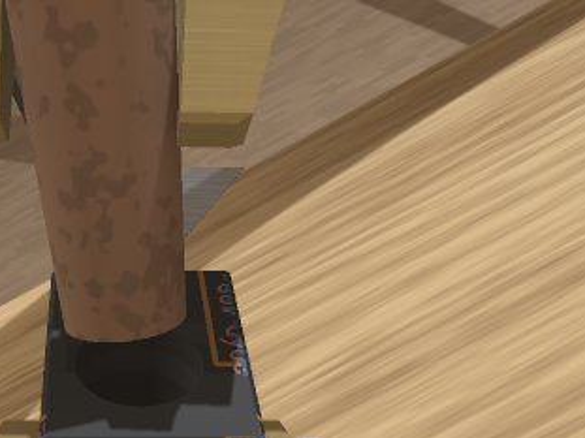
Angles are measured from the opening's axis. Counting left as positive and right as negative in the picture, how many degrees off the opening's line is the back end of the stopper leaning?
7.7°
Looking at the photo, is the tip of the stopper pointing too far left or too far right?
It's pointing too far right.
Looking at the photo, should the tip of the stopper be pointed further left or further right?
It should be pointed further left.
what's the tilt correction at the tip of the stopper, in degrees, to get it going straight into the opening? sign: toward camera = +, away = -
-16.2°
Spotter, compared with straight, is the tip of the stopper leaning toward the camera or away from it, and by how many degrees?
Toward the camera, 16.2°
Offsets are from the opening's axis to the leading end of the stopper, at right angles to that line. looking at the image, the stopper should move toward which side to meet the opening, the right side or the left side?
the right side
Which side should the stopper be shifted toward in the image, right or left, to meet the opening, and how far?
Right, 1.9 mm
